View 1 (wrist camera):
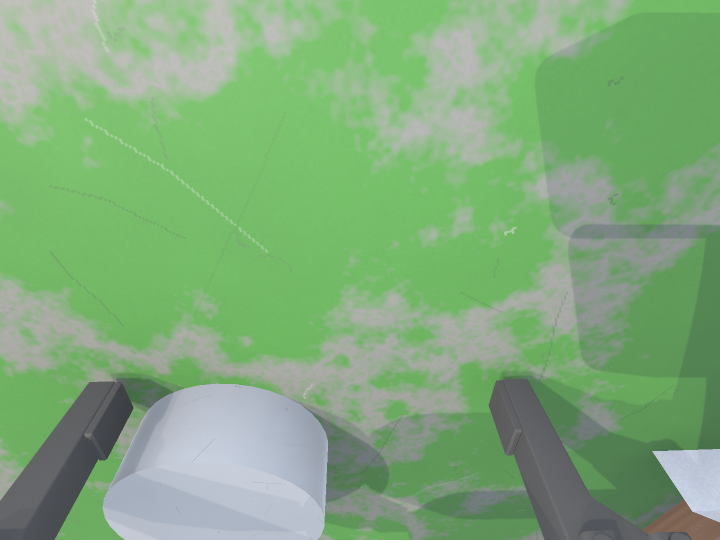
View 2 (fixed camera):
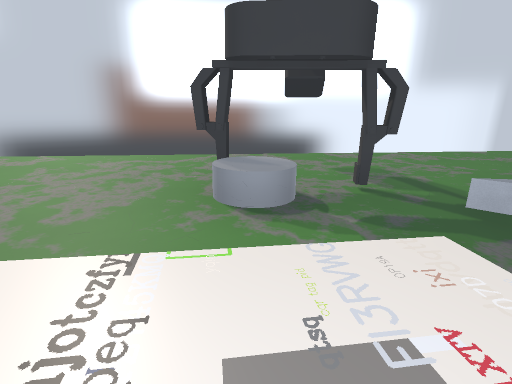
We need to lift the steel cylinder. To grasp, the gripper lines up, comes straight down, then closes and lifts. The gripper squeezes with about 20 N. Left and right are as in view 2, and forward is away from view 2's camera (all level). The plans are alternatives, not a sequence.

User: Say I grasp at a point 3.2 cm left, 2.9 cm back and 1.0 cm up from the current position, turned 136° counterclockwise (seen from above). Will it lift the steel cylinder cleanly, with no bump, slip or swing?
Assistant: Yes

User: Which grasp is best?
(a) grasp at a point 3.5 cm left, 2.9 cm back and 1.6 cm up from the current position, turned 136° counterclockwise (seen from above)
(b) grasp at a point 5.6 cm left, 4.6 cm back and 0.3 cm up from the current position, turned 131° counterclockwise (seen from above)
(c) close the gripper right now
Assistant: (a)

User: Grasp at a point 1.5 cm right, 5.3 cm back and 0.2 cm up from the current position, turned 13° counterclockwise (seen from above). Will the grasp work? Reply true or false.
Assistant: false

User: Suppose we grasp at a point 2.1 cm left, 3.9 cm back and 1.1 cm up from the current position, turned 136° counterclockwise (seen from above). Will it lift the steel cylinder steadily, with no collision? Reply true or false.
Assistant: true

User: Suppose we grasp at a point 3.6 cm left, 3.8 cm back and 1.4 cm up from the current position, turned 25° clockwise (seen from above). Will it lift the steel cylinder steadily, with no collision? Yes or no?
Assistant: Yes

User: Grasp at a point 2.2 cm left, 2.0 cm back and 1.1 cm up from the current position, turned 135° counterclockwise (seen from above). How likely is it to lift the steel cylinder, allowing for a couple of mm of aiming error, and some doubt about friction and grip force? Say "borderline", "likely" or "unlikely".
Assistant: likely

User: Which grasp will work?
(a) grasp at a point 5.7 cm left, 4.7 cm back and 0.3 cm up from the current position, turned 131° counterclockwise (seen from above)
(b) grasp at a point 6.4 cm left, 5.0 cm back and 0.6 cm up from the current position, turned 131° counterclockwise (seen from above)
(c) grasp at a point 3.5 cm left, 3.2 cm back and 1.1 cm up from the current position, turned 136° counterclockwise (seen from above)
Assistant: (c)
